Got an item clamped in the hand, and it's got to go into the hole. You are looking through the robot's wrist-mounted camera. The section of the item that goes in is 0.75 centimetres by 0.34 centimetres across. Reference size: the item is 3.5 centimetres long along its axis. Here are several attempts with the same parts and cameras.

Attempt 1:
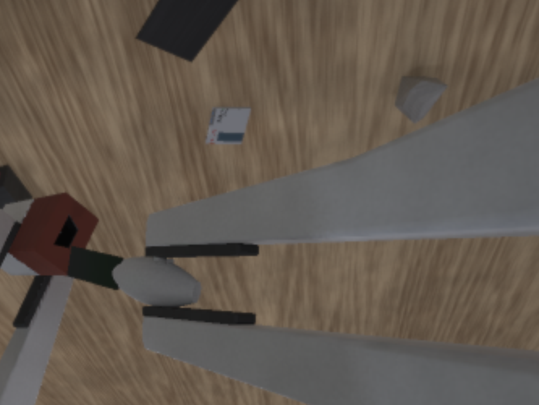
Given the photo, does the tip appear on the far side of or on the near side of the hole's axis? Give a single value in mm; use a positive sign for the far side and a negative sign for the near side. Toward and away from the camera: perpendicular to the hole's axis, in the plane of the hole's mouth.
-4.8
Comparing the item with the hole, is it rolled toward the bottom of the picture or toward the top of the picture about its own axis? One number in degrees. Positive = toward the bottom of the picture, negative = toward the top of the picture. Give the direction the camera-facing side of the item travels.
29
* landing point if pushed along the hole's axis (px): (53, 261)

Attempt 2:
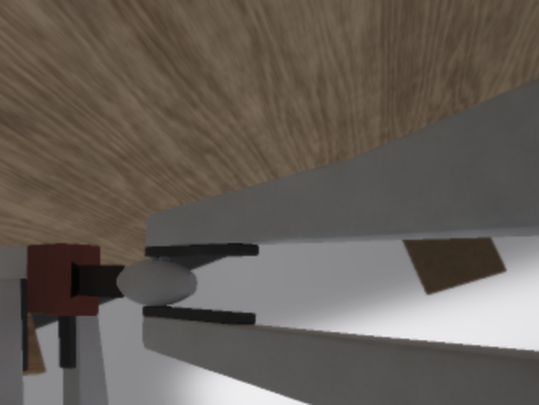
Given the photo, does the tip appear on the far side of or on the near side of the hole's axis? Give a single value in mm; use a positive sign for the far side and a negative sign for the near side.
0.0
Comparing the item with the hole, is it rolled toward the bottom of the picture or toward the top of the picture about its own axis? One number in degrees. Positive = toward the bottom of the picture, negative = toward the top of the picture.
0
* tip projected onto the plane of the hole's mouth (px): (78, 280)

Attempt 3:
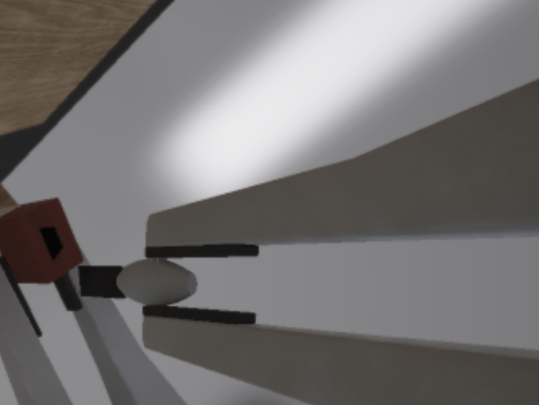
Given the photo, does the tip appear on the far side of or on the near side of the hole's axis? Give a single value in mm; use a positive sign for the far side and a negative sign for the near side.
5.9
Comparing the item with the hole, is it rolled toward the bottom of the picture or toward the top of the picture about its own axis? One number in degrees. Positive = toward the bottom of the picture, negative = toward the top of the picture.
-20
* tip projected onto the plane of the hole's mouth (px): (73, 280)

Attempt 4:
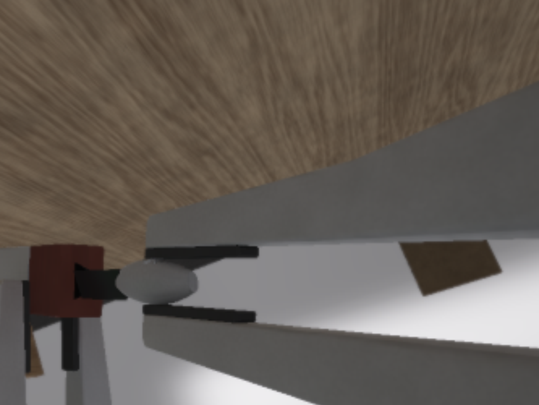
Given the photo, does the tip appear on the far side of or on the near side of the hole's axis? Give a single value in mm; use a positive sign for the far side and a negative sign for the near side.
0.0
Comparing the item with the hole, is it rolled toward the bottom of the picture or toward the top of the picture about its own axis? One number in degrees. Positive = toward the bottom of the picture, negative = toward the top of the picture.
22
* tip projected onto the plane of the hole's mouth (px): (81, 282)

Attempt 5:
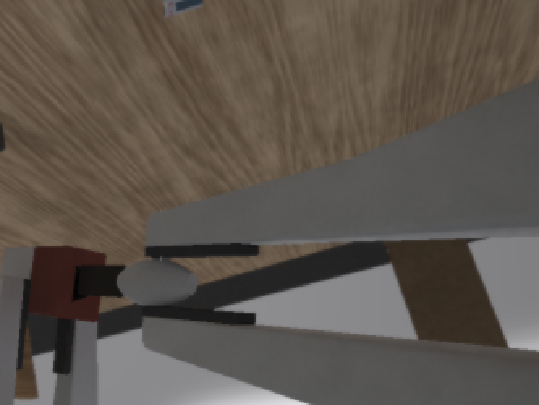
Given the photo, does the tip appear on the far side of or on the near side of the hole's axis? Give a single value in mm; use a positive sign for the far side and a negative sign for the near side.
-1.3
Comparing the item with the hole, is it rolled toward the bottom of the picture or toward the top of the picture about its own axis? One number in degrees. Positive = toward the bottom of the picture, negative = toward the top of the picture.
3
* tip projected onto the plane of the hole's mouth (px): (77, 279)

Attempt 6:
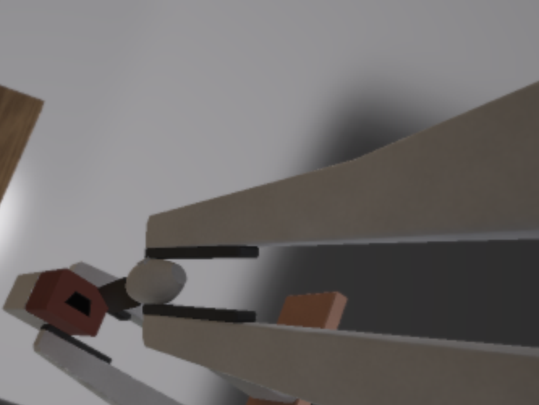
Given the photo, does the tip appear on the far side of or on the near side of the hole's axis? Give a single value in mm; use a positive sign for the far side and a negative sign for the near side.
-2.4
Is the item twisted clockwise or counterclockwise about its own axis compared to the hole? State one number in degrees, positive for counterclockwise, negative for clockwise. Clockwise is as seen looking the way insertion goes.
-35
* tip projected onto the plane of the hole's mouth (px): (72, 299)

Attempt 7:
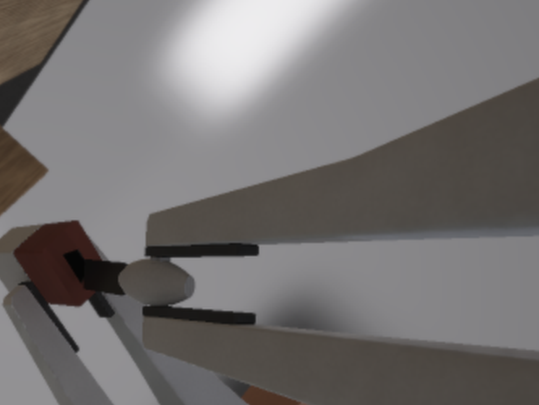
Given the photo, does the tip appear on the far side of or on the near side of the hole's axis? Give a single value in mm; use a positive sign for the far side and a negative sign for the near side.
2.2
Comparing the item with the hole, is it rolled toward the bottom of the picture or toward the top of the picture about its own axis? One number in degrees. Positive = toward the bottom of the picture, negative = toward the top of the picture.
-40
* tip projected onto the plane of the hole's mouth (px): (85, 274)
